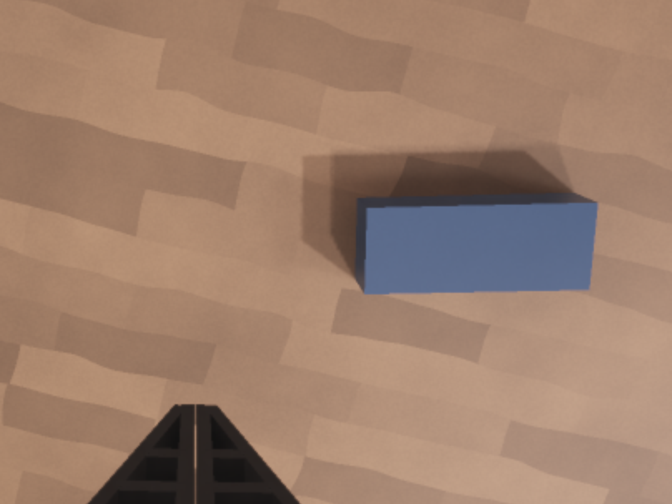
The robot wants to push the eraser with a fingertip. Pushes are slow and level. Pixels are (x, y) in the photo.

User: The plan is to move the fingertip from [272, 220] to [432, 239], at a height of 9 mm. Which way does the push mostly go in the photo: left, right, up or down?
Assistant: right

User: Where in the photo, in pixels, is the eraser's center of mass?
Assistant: [470, 242]

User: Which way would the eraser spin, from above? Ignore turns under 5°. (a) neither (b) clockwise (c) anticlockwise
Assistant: a
